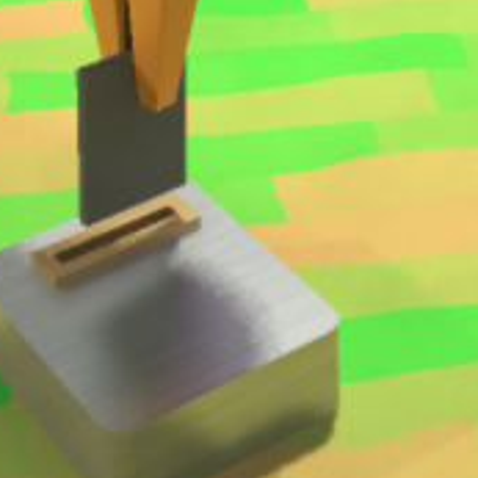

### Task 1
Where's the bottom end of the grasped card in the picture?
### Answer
(134, 204)

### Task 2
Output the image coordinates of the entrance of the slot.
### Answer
(116, 234)

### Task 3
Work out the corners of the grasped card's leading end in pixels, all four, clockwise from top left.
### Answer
(79, 224), (179, 180), (186, 185), (86, 228)

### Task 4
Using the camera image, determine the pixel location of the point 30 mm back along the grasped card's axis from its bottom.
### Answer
(133, 60)

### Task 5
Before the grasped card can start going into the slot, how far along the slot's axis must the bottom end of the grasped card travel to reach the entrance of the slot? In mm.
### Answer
7.8 mm

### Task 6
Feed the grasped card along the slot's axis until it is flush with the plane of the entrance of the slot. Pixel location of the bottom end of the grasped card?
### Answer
(137, 237)

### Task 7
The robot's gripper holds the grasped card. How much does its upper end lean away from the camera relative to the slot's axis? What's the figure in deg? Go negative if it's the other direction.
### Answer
6

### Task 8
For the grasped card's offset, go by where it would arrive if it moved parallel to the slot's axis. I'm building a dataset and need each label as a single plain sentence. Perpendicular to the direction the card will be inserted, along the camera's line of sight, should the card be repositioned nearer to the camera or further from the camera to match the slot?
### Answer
It should be repositioned further from the camera.

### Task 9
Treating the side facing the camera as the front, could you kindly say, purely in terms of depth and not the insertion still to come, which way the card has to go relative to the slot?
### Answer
Toward the back

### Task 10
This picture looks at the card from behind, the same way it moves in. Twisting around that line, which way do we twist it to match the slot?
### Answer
Clockwise.

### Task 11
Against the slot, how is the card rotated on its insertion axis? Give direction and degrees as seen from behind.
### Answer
Anticlockwise 9°

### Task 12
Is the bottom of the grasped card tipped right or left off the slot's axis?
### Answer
Left

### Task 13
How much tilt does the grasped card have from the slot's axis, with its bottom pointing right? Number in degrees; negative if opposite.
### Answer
-4

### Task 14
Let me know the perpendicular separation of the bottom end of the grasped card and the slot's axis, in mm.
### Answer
4.1 mm
